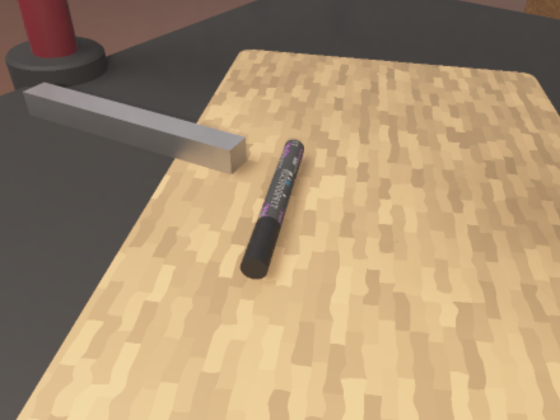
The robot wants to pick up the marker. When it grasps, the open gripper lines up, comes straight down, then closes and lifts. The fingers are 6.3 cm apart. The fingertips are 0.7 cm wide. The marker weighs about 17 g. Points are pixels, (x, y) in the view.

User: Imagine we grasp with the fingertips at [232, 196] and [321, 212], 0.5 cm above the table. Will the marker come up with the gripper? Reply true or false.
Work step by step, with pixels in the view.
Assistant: Way in: clear.
The fingers overlap it by 1.1 cm from their tips.
Width at the pads: 1.6 cm
Once gripped, the pads press on it about 5° from head-on.
Weight: about 17 g
Center of mass: [277, 199], 0.1 cm horizontally from the middle of where it's gripped
The pads can hold that.
Answer: true
